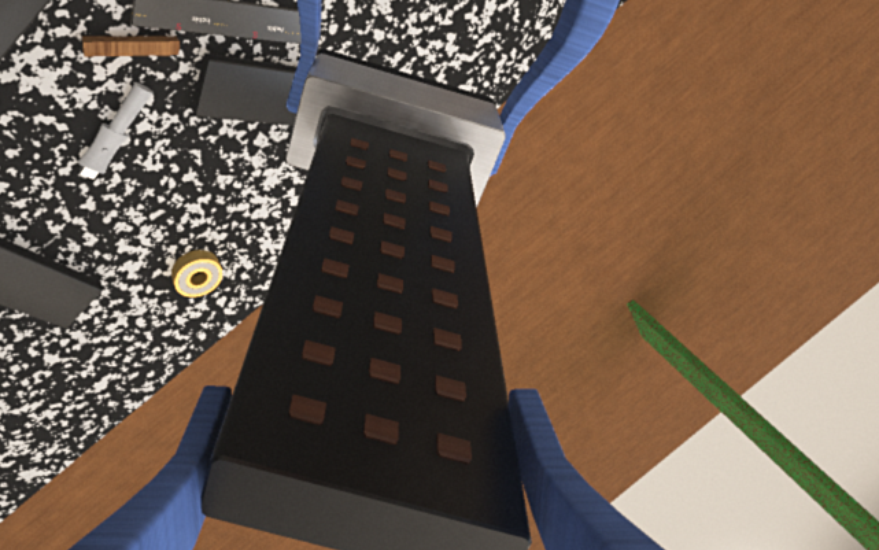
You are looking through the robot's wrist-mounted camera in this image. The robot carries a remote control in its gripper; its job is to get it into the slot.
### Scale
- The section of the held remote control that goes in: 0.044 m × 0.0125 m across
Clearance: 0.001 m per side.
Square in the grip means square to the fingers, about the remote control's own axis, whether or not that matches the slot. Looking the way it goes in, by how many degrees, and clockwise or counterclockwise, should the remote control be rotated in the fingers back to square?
It should be rotated 16° counterclockwise back to square.

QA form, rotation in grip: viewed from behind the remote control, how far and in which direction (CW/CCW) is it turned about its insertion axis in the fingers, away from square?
16° CW

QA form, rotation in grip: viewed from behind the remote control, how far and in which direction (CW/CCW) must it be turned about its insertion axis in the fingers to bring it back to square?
16° CCW
